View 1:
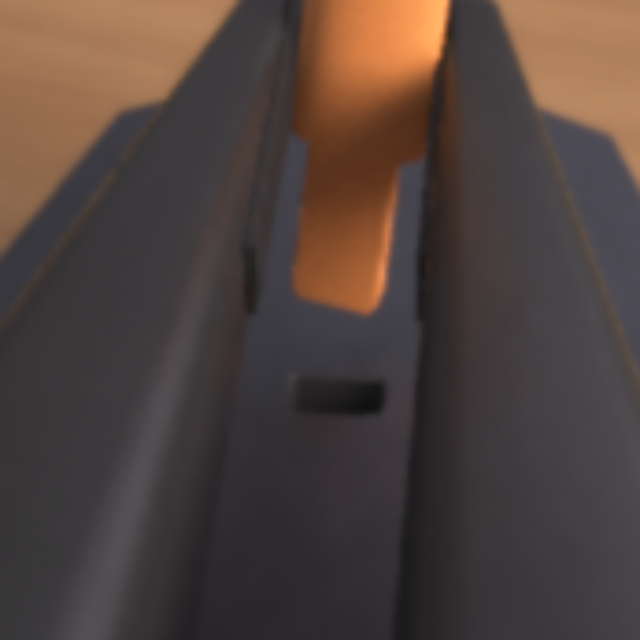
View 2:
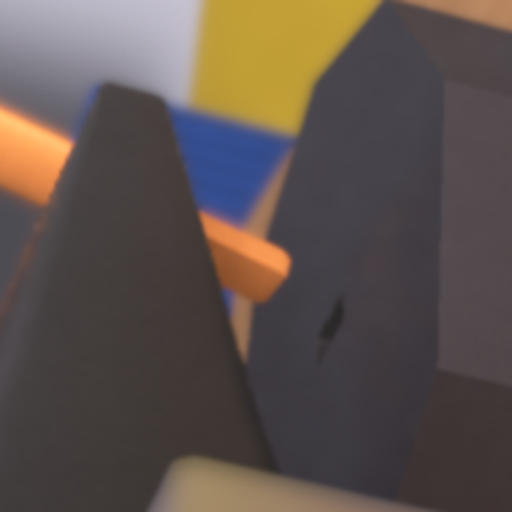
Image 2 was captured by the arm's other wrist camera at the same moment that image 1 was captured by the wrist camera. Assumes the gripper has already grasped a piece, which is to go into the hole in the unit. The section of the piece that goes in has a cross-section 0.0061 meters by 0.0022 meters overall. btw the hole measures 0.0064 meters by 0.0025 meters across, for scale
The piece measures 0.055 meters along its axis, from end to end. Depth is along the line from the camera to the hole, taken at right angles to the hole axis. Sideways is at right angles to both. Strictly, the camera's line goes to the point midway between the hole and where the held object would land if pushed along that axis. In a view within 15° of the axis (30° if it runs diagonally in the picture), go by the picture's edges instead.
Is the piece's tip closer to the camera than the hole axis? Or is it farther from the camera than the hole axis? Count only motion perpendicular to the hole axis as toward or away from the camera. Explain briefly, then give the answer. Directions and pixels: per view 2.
View 2: leading end at (277, 280), hole at (329, 329)
View 1: leading end at (335, 295), hole at (336, 394)
Let g be the gap along the axis, d the offset away from view 2's camera, and s the offset downward in view 2
s ≈ -2.8 mm
In view 2 it looks 5.3 mm out along the axis: 0.95 g + 0.3 d = 5.3
In view 1 it looks 0.1 mm across the axis (right is positive): -0.67 d - 0.74 s = 0.1
Solving: g = 4.6 mm, d = 2.9 mm
Answer: farther

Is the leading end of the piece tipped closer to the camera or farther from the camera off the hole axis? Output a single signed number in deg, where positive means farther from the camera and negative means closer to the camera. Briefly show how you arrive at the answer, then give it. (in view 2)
If it were straight, the piece would be seen about 75° from end-on
It's seen about 77° from end-on
Its back end leans 77 - 75 = 2° farther from the camera, so its leading end points closer to the camera
Answer: -2

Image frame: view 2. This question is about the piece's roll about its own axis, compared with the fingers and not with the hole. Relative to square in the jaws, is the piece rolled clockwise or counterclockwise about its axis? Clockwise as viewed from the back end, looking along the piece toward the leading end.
clockwise

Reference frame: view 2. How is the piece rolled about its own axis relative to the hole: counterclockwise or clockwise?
clockwise

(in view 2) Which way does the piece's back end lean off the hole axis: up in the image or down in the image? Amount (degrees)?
11° up

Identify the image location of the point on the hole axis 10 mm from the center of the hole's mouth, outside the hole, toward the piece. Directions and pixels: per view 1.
(334, 296)

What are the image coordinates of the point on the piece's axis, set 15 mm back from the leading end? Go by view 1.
(360, 115)

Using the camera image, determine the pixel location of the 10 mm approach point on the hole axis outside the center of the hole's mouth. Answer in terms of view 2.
(220, 302)

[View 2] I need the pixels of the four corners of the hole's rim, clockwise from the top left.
(341, 292), (343, 318), (317, 365), (316, 339)

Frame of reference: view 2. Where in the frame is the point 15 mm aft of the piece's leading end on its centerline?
(127, 209)

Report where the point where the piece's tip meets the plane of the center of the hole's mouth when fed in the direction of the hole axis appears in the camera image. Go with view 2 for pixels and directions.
(325, 292)

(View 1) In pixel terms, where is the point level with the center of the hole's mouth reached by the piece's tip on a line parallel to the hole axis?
(336, 338)

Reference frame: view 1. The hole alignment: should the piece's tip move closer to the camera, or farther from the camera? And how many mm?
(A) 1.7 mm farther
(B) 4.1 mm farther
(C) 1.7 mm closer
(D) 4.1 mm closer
D

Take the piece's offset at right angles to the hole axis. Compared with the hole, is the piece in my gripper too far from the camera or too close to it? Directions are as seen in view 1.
It's too far from the camera.
